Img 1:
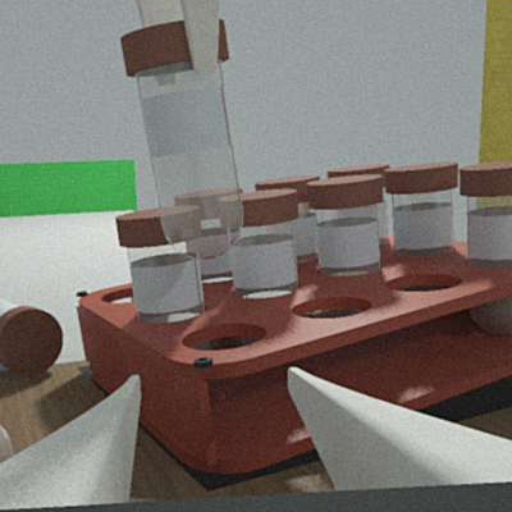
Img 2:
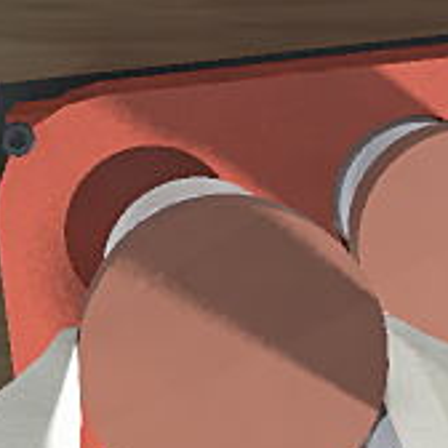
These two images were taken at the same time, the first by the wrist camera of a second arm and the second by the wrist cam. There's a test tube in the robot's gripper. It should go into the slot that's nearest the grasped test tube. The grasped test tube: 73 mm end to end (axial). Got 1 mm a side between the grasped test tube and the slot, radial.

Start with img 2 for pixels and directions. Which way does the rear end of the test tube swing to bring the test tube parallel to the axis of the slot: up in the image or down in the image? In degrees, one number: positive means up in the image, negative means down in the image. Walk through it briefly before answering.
Tip at [192, 259]
50 mm back along its center line: [218, 319]
If it were straight, that would be at [213, 335]
The difference has a component of 15.1 px up in the image
At about 8.18 px/mm, that's 15.1 / 8.18 = 1.8 mm
Its rear end leans asin(1.8 / 50) = 2° that way, so its tip points down in the image
So: -2
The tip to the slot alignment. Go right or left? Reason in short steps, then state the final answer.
Tip at [192, 259], slot at [151, 231]
Gap along the axis ≈ 26.6 mm
Pushed straight in, it lands at [185, 230]
Its miss has a component of 33.3 px right
Scale that way ≈ 5.94 px/mm
Offset = 33.3 / 5.94 = 5.6 mm
So: Left
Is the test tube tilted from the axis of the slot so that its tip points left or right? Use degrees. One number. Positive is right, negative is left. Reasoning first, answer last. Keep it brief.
Tip at [192, 259]
50 mm back along its center line: [218, 319]
If it were straight, that would be at [213, 335]
The difference has a component of 4.9 px right
At about 8.33 px/mm, that's 4.9 / 8.33 = 0.6 mm
Its rear end leans asin(0.6 / 50) = 1° that way, so its tip points left
So: -1
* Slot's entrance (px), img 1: [224, 336]
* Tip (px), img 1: [208, 258]
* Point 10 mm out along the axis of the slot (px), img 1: [220, 308]
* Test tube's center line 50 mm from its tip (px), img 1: [184, 106]
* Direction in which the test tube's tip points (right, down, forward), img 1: [0.16, 0.95, 0.25]
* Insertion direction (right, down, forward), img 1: [0.12, 0.96, 0.25]
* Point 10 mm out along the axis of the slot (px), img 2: [153, 241]
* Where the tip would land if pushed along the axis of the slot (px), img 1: [217, 332]
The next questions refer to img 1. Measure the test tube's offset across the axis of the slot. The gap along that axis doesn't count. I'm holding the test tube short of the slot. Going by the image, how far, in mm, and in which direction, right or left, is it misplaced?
2.0 mm, left
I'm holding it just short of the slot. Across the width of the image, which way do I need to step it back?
To the right.
